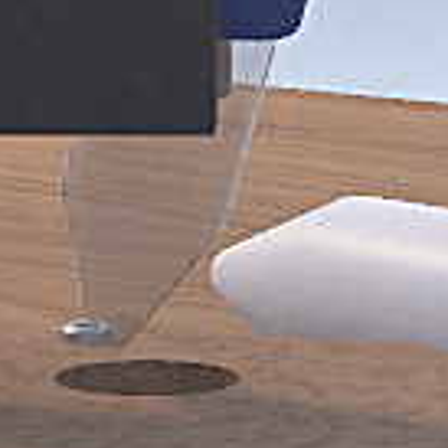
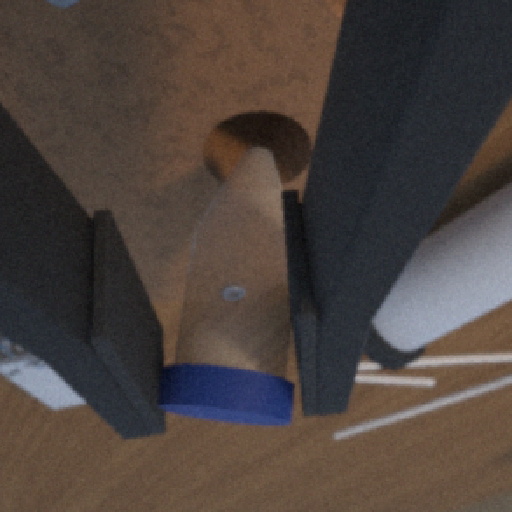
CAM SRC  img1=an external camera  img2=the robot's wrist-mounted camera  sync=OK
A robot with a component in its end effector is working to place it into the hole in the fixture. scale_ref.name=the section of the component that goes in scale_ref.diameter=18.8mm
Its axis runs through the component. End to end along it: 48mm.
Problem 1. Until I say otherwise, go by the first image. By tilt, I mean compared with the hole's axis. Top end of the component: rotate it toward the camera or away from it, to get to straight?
Away
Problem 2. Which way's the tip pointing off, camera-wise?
Away from the camera.
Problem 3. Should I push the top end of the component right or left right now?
Left
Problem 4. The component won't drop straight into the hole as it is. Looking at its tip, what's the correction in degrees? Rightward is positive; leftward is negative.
+14°
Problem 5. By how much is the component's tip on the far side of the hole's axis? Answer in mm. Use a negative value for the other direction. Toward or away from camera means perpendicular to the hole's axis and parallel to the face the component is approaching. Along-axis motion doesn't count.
0.5
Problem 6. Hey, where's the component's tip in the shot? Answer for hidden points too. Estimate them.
(106, 338)
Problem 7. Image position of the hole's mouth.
(147, 377)
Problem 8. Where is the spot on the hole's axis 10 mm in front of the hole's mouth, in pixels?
(147, 289)
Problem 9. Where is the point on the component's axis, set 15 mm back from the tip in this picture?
(139, 218)
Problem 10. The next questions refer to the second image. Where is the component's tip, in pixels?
(259, 153)
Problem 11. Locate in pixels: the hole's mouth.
(258, 154)
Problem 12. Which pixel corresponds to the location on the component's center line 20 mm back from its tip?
(245, 257)
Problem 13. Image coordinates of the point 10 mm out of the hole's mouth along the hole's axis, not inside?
(262, 194)
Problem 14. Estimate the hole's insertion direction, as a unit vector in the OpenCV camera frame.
[-0.12, -0.89, 0.43]
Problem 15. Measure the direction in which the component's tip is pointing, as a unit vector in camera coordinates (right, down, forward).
[0.11, -0.98, 0.19]
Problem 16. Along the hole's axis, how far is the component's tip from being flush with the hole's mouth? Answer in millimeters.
4.4 mm
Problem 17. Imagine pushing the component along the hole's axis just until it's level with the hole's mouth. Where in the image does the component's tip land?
(256, 135)
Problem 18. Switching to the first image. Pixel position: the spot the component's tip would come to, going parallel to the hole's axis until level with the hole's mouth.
(107, 376)
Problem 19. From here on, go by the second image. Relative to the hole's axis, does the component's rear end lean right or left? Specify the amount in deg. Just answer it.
13° left
